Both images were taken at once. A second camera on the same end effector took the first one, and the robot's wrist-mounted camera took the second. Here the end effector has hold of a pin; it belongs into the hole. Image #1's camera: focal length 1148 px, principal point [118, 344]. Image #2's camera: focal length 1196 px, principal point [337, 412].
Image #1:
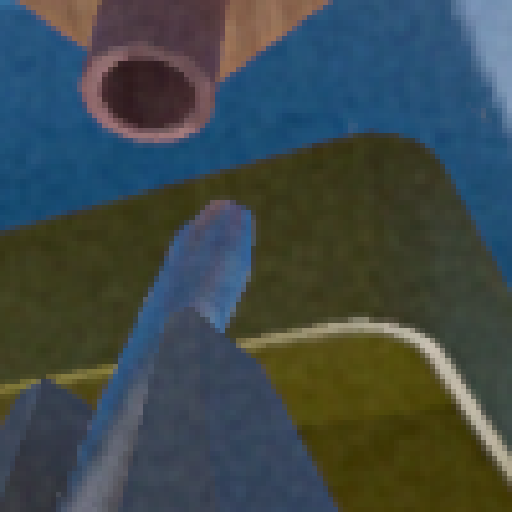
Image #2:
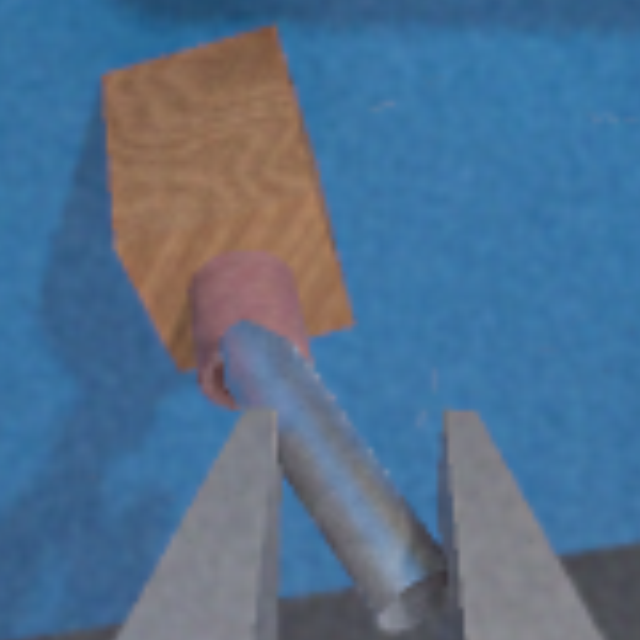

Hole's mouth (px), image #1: [146, 97]
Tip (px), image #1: [231, 211]
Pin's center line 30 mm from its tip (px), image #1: [134, 429]
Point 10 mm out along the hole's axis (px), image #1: [134, 161]
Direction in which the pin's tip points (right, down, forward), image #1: [0.40, -0.87, 0.29]
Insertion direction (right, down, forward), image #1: [0.15, -0.84, 0.52]
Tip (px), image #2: [240, 336]
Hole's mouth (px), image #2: [256, 377]
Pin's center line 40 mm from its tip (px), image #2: [405, 578]
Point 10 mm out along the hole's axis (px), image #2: [265, 433]
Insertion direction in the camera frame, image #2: [-0.16, -0.77, 0.61]
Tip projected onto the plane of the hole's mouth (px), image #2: [234, 298]
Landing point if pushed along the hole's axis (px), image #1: [237, 171]
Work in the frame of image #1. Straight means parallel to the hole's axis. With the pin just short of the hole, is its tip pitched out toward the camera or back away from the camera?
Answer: Out toward the camera
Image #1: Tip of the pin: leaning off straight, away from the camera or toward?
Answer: Toward
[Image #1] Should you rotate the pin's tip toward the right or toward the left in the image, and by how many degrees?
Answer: Toward the left, 14°
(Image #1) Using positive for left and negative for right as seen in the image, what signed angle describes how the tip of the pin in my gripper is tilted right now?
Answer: -14°
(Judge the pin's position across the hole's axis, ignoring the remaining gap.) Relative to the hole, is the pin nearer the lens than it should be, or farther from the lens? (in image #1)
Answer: Farther
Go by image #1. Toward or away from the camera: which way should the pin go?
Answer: Toward the camera
